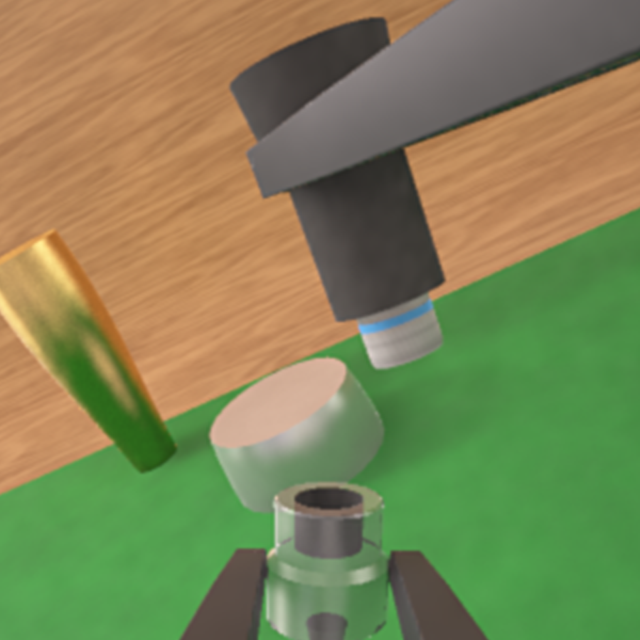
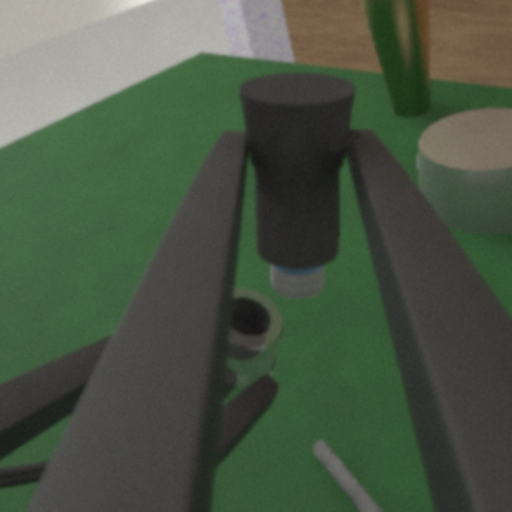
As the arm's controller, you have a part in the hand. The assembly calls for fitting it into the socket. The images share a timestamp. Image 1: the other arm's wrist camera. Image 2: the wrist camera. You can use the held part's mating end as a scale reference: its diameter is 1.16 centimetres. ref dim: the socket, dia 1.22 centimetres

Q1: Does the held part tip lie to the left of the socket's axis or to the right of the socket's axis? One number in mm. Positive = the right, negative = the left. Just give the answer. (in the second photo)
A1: 7.9
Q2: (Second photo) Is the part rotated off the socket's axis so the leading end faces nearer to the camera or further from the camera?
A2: nearer
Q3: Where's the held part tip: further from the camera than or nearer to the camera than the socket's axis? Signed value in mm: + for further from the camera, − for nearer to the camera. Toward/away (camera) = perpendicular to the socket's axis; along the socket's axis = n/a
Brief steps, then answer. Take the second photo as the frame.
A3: The second photo: leading end at [297, 284], socket at [247, 316]
The first photo: leading end at [408, 354], socket at [329, 498]
Let g be the gap along the axis, d the offset away from the second photo's camera, and s the offset to the right in the second photo
s ≈ 7.9 mm
In the second photo it looks 10.1 mm out along the axis: 0.7 g + 0.72 d - 0.02 s = 10.1
In the first photo it looks 22.7 mm out along the axis: 0.95 g + 0.29 d + 0.14 s = 22.7
Solving: g = 26.1 mm, d = -11.2 mm
Final answer: -11.2
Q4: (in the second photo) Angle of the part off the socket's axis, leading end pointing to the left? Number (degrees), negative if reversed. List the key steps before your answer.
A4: Leading end at [297, 284]
30 mm back along its center line: [297, 155]
If it were straight, that would be at [344, 176]
The difference has a component of 51.5 px to the left
At about 5.01 px/mm, that's 51.5 / 5.01 = 10.3 mm
Its back end leans asin(10.3 / 30) = 20° that way, so its leading end points to the right
Final answer: -20
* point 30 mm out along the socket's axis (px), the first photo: [332, 323]
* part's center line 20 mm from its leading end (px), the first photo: [365, 228]
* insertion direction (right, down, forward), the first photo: [-0.01, 0.96, 0.29]
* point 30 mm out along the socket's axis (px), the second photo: [282, 227]
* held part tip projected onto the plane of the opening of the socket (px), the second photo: [264, 363]
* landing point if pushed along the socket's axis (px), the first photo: [400, 512]
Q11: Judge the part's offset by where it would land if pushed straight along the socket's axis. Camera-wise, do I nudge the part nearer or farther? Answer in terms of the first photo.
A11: farther
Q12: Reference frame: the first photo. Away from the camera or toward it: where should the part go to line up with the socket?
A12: Away from it
